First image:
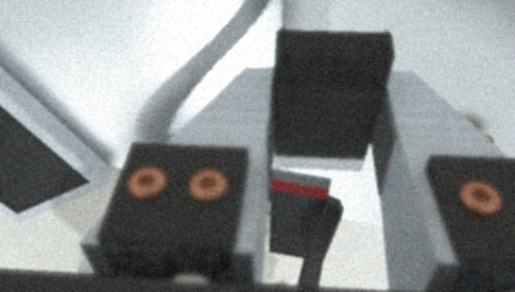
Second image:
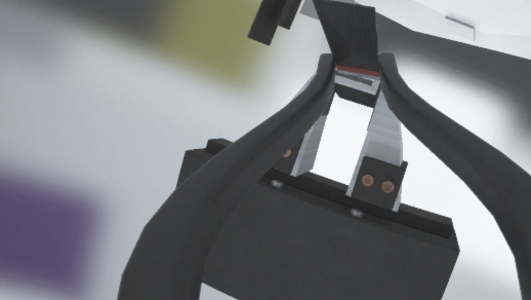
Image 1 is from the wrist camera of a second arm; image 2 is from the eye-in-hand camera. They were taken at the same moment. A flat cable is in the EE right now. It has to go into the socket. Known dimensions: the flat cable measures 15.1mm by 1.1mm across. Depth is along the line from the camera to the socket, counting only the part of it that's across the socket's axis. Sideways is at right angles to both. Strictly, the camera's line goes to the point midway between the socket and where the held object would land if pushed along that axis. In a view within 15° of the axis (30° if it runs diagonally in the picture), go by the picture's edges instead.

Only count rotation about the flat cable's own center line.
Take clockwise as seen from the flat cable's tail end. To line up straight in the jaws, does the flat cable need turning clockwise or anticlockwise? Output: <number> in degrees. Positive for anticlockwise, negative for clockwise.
12
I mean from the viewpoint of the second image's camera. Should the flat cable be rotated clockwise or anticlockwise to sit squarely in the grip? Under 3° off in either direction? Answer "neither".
anticlockwise
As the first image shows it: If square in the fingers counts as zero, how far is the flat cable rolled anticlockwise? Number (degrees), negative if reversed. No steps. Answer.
12
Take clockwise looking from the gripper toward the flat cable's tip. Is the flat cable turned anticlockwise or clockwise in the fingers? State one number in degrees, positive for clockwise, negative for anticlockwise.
12
